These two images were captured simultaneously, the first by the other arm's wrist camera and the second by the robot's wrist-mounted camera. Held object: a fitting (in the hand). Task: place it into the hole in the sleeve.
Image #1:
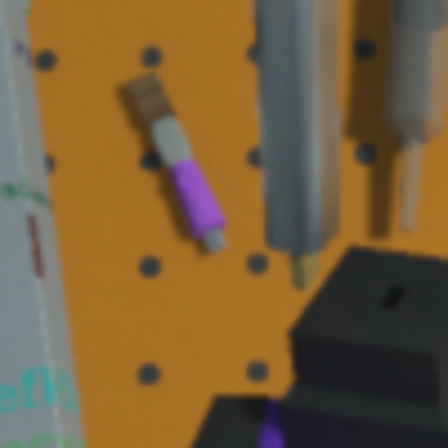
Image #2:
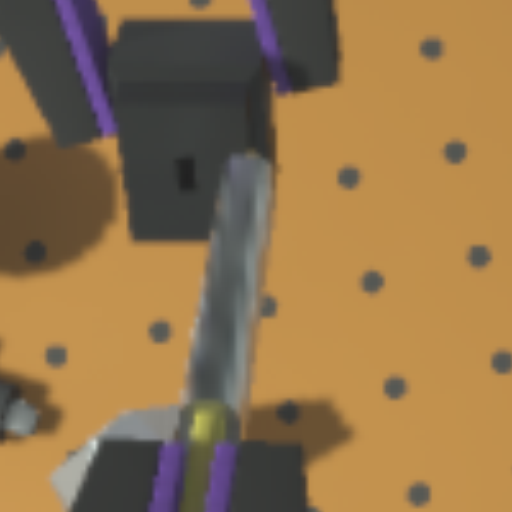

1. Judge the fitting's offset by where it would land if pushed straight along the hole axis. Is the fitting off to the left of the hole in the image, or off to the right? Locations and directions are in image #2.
It's off to the right.
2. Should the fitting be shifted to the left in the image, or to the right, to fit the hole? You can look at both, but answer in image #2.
It should be shifted to the left.
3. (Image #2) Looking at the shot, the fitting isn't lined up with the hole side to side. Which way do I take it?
Left
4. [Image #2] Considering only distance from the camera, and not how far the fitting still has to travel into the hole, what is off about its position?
It is too close to the camera
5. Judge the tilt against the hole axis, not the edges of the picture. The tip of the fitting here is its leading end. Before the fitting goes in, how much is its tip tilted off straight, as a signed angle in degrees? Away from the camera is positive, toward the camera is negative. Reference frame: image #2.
-6°
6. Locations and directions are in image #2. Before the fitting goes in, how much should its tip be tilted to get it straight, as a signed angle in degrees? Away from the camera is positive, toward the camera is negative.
+6°
